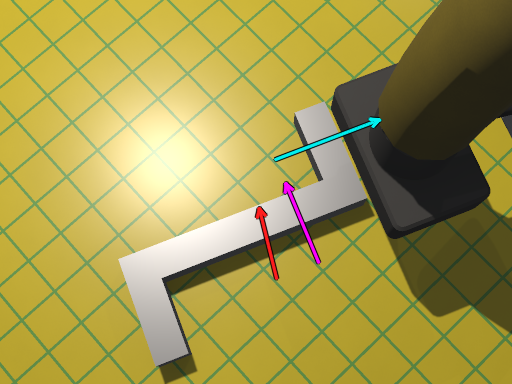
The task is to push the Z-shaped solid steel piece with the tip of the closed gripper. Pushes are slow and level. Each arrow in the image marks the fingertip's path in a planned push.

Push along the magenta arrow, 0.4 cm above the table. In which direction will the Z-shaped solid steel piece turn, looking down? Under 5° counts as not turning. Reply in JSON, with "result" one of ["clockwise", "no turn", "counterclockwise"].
{"result": "counterclockwise"}
